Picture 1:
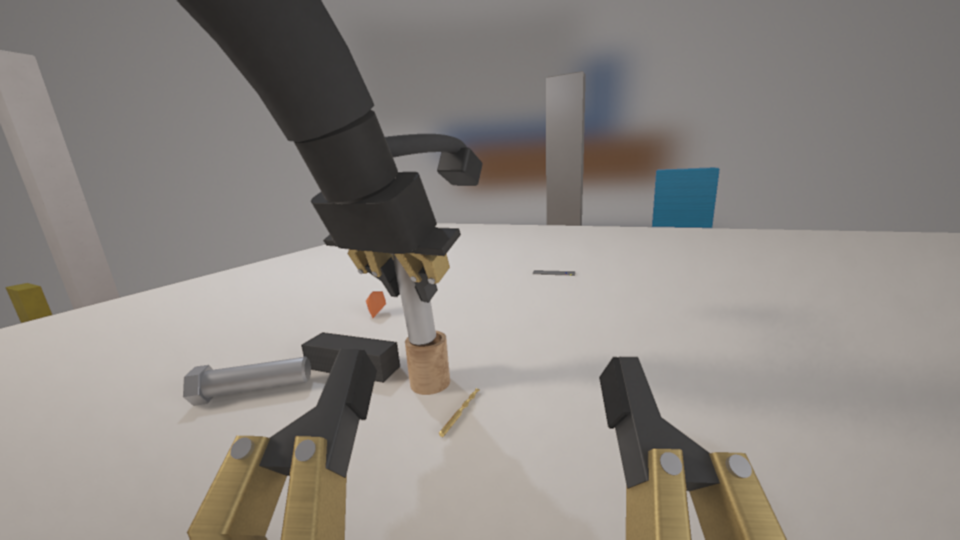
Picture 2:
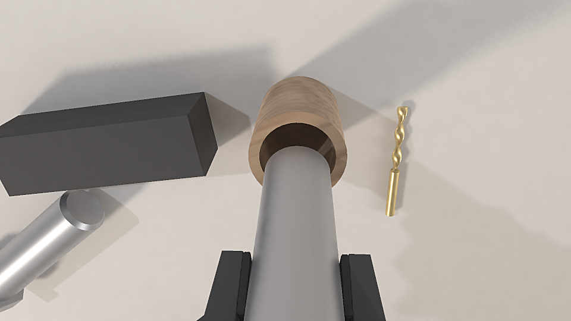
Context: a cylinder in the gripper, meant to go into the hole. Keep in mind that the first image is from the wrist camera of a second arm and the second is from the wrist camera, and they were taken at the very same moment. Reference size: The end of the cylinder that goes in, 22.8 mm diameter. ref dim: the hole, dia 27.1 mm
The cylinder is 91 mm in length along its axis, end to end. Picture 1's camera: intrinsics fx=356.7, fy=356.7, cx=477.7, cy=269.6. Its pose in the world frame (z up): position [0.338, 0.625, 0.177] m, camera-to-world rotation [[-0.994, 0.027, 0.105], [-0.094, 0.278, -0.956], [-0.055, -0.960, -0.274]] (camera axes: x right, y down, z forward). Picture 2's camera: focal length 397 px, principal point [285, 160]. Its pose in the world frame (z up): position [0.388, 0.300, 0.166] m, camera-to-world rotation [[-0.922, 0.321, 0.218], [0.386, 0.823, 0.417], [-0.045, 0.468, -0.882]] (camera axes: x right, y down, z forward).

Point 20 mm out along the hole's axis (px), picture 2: [296, 188]
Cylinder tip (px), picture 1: [422, 338]
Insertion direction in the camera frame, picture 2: [0.05, -0.47, 0.88]
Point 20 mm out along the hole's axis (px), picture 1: [423, 317]
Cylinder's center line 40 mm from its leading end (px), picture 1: [415, 295]

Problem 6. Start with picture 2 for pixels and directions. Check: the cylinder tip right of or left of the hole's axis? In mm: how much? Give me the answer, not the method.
Right, 0.1 mm

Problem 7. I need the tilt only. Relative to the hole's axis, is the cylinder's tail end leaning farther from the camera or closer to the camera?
Farther

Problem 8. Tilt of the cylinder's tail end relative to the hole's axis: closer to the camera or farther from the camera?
Farther
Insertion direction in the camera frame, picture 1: [0.06, 0.96, 0.27]

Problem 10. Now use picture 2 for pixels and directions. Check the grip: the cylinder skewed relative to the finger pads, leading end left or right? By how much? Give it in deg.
0°

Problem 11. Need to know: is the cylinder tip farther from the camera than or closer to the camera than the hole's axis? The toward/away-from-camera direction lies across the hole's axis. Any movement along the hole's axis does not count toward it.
Farther

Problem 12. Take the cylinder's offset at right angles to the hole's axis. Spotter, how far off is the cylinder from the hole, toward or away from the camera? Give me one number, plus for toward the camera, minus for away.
-3.8 mm
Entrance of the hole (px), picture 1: [425, 339]
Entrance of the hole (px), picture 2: [297, 158]
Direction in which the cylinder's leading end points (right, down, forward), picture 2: [0.04, -0.55, 0.83]
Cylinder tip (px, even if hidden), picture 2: [297, 170]

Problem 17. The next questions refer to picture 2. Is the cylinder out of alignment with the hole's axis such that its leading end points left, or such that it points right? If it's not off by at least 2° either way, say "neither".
neither
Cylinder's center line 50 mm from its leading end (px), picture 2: [295, 286]
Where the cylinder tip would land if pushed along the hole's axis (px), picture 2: [297, 167]
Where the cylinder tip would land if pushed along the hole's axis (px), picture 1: [423, 341]

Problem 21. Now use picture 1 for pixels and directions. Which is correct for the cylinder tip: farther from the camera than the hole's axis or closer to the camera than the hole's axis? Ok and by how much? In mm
Closer, 3.0 mm

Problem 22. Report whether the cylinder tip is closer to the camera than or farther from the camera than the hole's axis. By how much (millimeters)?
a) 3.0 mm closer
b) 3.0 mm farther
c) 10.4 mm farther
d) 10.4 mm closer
a

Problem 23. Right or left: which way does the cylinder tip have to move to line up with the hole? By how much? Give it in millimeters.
Right, 2.3 mm

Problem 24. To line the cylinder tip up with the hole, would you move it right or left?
Right
